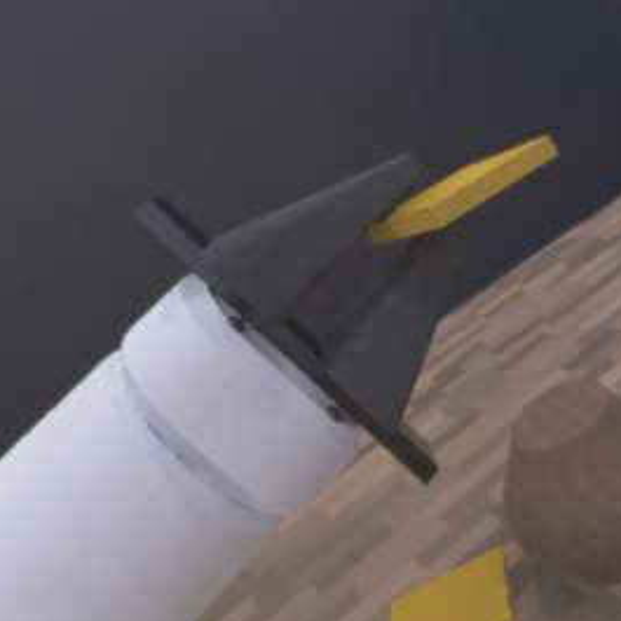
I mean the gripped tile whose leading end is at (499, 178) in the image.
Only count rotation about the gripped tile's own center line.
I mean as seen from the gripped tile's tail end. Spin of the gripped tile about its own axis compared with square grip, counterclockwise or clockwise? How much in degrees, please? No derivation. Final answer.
17° counterclockwise

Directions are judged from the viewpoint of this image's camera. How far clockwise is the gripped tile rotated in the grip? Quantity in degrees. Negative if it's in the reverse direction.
17

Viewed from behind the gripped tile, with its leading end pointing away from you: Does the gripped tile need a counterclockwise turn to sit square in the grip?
no
